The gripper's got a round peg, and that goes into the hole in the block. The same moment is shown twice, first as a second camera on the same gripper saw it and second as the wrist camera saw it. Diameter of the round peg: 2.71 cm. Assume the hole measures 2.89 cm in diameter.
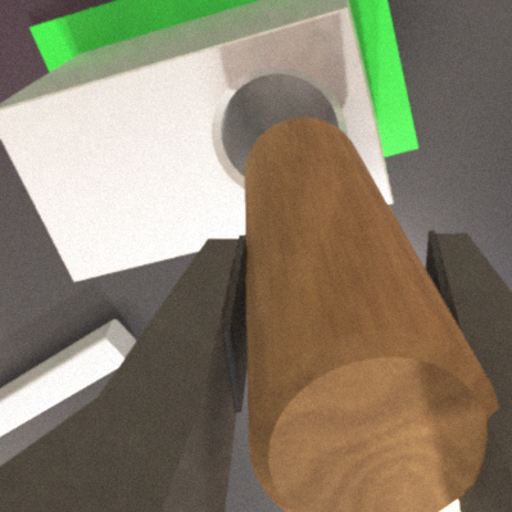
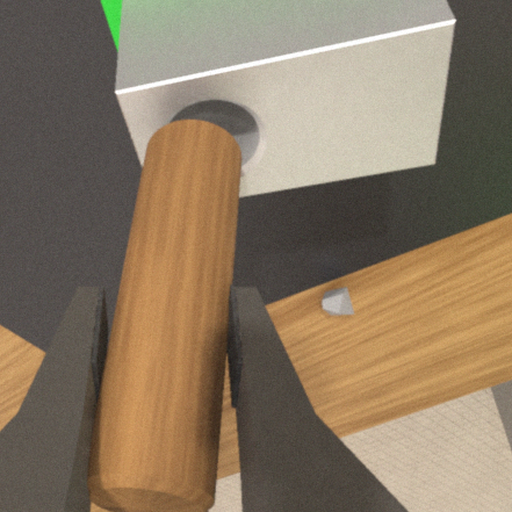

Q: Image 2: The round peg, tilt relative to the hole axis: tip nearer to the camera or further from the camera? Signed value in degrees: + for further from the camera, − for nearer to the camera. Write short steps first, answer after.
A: Tip at (194, 152)
50 mm back along its center line: (174, 299)
If it were straight, that would be at (199, 293)
The difference has a component of 5.7 px further from the camera
At about 2.49 px/mm, that's 5.7 / 2.49 = 2.3 mm
Its tail end leans asin(2.3 / 50) = 3° that way, so its tip points nearer to the camera
Answer: -3

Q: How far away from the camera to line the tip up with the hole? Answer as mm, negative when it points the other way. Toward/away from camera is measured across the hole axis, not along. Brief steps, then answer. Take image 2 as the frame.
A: Image 2: tip at (194, 152), hole at (212, 144)
Image 1: tip at (302, 173), hole at (279, 136)
Let g be the gap along the axis, d the offset away from image 2's camera, and s the offset to the right in image 2
s ≈ -5.3 mm
In image 2 it looks 1.7 mm out along the axis: 0.64 g + 0.77 d + 0.02 s = 1.7
In image 1 it looks 7.0 mm out along the axis: 0.3 g - 0.89 d + 0.33 s = 7.0
Solving: g = 10.4 mm, d = -6.3 mm
Answer: +6.3
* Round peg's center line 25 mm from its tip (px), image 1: (312, 210)
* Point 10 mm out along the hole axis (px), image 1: (276, 150)
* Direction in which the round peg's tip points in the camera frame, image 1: [-0.10, -0.44, 0.89]
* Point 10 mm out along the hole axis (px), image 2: (213, 167)
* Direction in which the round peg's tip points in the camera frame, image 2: [0.12, -0.84, 0.52]
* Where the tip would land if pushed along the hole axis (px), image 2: (193, 129)
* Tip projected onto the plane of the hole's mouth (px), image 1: (304, 159)

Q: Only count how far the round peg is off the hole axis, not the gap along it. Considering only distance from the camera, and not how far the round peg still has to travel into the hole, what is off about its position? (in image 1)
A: It is too far from the camera
